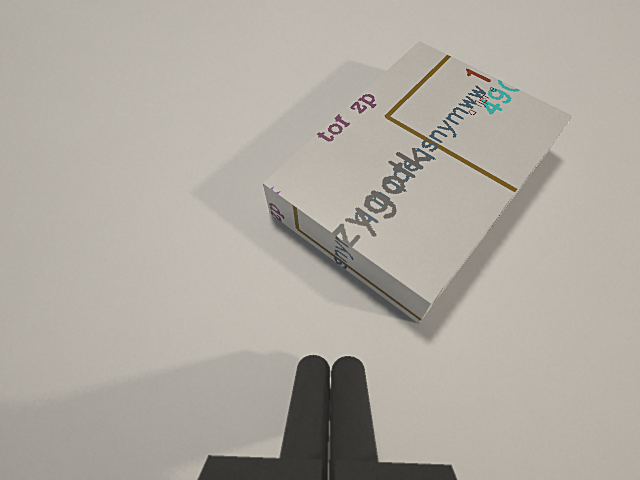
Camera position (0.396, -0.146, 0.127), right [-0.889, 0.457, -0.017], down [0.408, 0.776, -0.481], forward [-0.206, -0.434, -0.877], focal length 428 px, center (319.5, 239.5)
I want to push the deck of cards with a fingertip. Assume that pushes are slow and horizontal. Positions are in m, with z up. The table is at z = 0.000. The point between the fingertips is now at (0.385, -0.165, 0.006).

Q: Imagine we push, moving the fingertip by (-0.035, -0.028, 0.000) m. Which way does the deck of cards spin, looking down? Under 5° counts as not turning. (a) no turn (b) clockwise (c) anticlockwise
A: a
